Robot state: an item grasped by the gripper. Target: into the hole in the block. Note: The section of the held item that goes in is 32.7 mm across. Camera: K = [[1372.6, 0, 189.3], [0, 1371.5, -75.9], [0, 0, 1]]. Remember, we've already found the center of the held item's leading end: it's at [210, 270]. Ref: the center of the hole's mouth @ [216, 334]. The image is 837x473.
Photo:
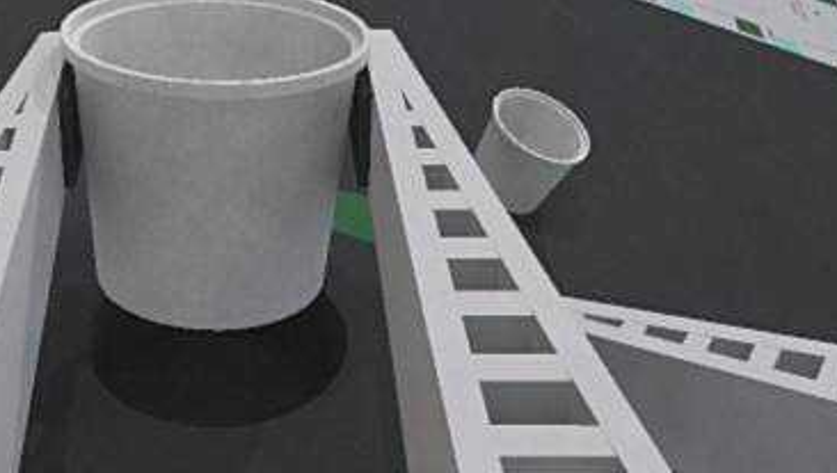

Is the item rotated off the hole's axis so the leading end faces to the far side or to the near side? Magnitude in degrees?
Near side, 7.9°
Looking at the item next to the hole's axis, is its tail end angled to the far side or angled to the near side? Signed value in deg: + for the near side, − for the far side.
-7.9
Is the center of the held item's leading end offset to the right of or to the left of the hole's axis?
Left
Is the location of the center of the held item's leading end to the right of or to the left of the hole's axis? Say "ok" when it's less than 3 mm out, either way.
ok
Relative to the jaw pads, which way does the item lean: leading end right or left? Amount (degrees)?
Left, 2.1°
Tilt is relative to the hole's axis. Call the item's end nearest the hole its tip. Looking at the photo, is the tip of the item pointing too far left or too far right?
It's pointing too far left.
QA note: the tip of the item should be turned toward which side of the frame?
Right
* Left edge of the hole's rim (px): [86, 337]
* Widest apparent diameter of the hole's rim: 261 px
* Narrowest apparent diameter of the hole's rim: 170 px
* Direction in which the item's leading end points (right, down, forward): [-0.02, 0.97, 0.24]
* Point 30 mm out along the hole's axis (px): [212, 160]
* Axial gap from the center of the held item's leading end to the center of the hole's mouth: 12 mm
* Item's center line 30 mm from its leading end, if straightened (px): [205, 87]
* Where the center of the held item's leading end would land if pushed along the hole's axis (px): [211, 335]
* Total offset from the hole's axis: 1 mm
